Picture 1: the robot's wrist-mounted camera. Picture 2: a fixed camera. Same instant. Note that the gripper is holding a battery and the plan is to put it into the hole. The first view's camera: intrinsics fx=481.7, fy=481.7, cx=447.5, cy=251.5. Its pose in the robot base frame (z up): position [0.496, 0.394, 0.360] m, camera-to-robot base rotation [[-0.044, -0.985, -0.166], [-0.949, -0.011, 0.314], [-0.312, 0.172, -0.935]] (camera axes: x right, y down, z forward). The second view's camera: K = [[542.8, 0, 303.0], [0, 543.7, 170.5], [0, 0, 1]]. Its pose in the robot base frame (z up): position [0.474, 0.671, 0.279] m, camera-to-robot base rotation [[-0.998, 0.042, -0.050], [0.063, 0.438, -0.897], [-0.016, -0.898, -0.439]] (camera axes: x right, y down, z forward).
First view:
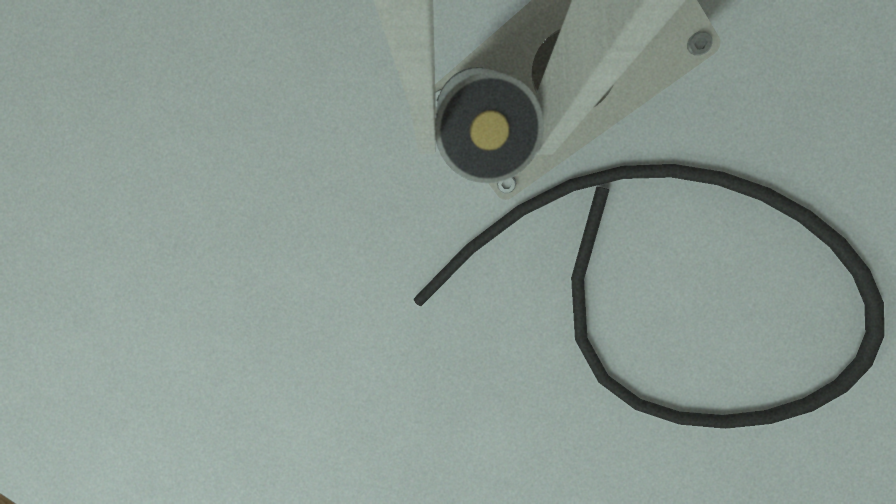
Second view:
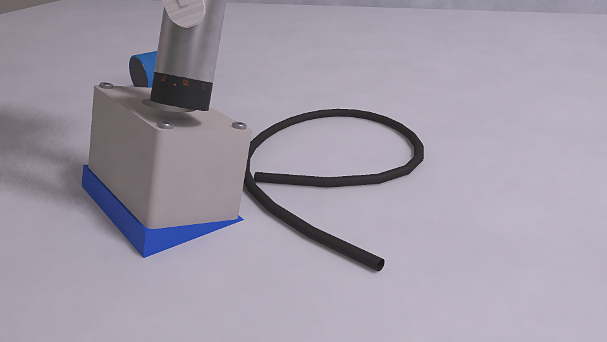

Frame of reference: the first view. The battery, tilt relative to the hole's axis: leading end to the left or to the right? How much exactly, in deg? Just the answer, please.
left, 10°

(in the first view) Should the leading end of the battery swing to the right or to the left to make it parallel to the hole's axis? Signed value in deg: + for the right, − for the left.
10

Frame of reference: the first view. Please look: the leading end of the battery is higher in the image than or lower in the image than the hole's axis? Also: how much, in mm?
lower, 12 mm

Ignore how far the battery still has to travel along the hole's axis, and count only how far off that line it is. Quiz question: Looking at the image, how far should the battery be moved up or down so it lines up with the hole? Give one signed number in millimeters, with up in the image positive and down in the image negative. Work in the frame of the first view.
+12 mm

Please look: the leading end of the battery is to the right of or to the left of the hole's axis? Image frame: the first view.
left

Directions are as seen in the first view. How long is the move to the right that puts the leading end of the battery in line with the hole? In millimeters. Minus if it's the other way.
31
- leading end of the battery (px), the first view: [475, 108]
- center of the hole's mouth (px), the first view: [574, 70]
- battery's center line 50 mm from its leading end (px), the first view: [489, 130]
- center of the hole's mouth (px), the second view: [169, 105]
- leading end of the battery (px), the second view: [179, 106]
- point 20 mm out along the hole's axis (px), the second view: [173, 65]
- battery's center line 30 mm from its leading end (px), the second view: [190, 38]
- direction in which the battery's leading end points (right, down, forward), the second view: [-0.18, 0.98, 0.12]
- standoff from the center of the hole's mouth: 7 mm
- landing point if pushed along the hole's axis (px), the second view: [177, 122]
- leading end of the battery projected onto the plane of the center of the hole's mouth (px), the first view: [478, 106]

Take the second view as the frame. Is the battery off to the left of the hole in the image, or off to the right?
It's off to the right.
